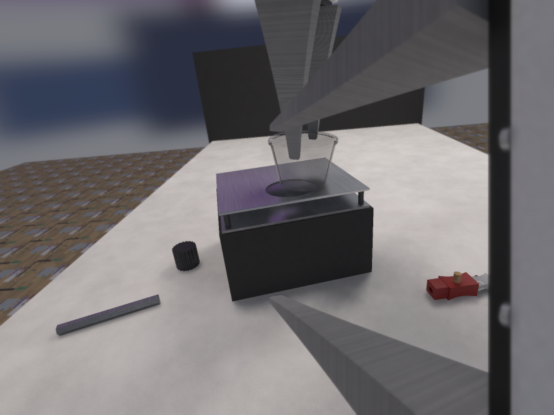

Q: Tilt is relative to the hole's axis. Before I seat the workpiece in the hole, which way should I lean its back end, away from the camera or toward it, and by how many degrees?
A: Away from the camera, by 3 degrees.

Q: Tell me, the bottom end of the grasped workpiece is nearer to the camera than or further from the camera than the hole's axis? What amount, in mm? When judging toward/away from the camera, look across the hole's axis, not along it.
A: Can't tell exactly from this view: somewhere between 1.0 mm nearer and 10.0 mm further. I'd look again from closer, or from another side.

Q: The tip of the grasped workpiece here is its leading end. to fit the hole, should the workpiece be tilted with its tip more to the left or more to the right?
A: right

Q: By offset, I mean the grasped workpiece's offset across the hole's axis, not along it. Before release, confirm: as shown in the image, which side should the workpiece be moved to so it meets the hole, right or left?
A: Left

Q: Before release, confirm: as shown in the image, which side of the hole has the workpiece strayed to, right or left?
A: Right

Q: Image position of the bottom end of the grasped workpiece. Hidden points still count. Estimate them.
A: (302, 182)

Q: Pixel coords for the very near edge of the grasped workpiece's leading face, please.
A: (303, 191)

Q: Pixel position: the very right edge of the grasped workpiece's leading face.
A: (325, 181)

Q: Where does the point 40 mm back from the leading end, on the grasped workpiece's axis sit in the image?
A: (302, 139)

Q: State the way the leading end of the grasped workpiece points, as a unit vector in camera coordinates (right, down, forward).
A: [0.04, 0.89, 0.45]

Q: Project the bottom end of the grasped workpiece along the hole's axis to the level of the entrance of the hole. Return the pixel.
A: (303, 184)
